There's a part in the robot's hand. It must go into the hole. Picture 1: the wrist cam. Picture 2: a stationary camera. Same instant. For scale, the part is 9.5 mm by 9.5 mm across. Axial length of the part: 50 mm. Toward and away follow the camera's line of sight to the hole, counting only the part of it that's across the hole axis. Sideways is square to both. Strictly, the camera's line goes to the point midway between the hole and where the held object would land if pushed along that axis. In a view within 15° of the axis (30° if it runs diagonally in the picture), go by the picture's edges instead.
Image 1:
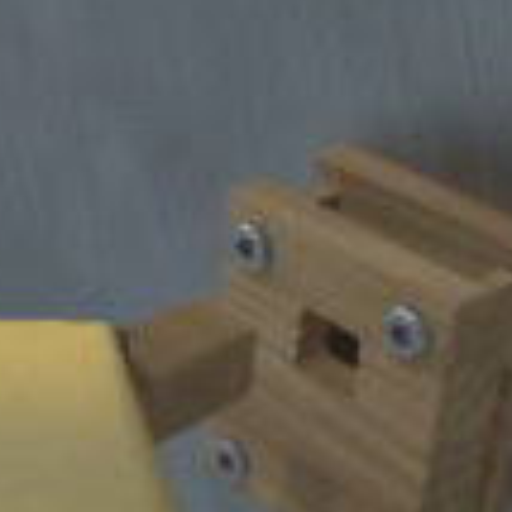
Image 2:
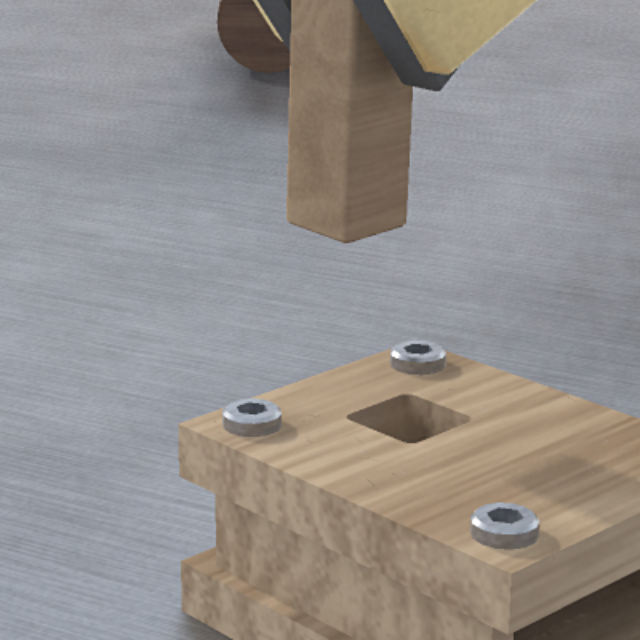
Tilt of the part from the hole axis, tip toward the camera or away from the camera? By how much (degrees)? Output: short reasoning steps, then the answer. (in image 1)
Tip at [226, 343]
10 mm back along its center line: [157, 378]
If it were straight, that would be at [157, 375]
The difference has a component of 1.6 px away from the camera
At about 5.28 px/mm, that's 1.6 / 5.28 = 0.3 mm
Its rear end leans asin(0.3 / 10) = 2° that way, so its tip points toward the camera
=> Toward, 2°
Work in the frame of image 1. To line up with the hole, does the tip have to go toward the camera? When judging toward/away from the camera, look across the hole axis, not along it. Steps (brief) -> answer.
Image 1: tip at [226, 343], hole at [326, 355]
Image 2: tip at [346, 224], hole at [409, 417]
Let g be the gap along the axis, d the offset away from image 1's camera, and s the offset downward in image 1
s ≈ -6.6 mm
In image 1 it looks 9.1 mm out along the axis: 0.76 g + 0.65 d + 0.02 s = 9.1
In image 2 it looks 20.3 mm out along the axis: 0.92 g - 0.39 d + 0.02 s = 20.3
Solving: g = 18.9 mm, d = -7.9 mm
=> No
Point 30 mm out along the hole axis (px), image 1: [140, 451]
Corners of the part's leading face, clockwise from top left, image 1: [198, 289], [258, 326], [254, 396], [195, 358]
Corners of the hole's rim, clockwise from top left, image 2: [341, 416], [406, 392], [476, 419], [411, 445]
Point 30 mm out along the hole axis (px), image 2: [415, 141]
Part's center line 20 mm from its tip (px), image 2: [352, 39]
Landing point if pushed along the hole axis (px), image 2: [344, 388]
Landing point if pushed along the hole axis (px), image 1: [340, 286]
